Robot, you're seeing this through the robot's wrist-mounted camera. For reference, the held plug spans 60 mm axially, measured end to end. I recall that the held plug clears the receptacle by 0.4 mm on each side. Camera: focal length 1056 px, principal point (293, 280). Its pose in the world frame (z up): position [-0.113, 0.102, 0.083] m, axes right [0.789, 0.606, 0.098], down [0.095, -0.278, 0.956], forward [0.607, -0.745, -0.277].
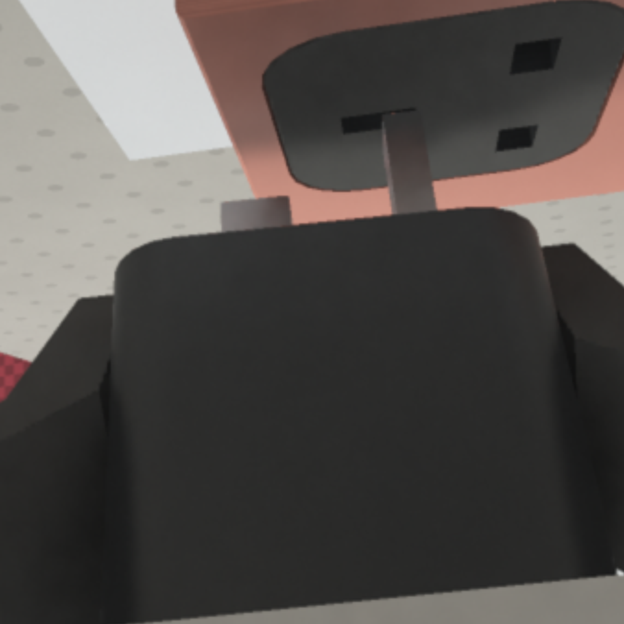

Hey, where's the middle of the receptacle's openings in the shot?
(442, 112)
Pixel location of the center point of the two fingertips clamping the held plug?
(334, 360)
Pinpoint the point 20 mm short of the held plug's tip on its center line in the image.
(334, 347)
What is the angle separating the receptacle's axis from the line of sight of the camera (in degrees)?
66
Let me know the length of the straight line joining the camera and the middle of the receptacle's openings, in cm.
12.6 cm
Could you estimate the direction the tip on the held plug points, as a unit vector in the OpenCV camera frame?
[-0.06, -0.83, 0.55]
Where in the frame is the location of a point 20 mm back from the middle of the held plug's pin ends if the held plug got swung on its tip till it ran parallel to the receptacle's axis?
(338, 366)
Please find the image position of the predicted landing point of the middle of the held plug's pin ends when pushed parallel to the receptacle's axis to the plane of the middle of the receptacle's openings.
(312, 136)
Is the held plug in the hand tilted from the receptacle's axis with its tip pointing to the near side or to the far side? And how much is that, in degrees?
18° to the far side
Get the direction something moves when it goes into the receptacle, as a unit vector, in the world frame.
[0.00, 0.00, -1.00]
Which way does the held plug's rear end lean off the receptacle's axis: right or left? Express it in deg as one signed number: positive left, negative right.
0
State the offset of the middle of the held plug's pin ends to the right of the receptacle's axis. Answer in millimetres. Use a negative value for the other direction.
-15.5
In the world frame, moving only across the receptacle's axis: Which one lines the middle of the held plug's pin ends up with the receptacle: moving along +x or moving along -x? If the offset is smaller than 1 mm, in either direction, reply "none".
+x
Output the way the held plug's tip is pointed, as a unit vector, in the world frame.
[0.21, -0.22, -0.95]
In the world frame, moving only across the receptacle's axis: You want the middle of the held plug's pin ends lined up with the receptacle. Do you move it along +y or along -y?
+y
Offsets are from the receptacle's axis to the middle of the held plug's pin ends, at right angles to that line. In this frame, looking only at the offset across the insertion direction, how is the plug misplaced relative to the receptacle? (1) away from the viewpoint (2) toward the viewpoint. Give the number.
1
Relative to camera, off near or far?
Far
